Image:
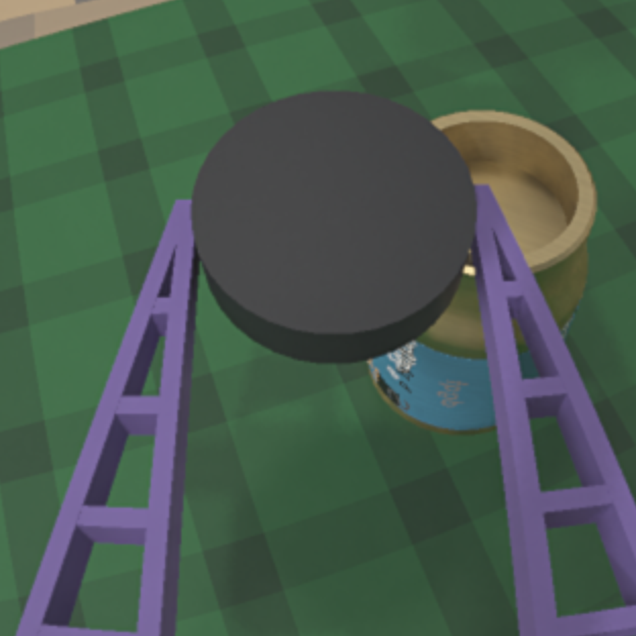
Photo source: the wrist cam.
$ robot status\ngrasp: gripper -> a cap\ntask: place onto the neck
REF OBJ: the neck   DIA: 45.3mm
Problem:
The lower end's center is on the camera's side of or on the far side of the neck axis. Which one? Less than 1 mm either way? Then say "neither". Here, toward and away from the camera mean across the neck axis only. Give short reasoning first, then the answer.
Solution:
Lower end at (333, 240), neck at (491, 183)
Gap along the axis ≈ 3.4 mm
Pushed straight on, it lands at (334, 250)
Its miss has a component of 78.0 px towards the camera
Scale that way ≈ 3.92 px/mm
Offset = 78.0 / 3.92 = 19.9 mm
=> Camera's side
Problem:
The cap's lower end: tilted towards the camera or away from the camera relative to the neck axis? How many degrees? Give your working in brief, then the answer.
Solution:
If it were straight, the cap would be seen about 37° from end-on
It's seen about 30° from end-on
Its back end leans 37 - 30 = 7° towards the camera, so its lower end points away from the camera
=> Away, 7°
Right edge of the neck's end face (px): (592, 190)
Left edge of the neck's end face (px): (387, 176)
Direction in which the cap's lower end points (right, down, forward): [0.08, 0.60, 0.80]
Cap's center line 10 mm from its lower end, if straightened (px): (332, 207)
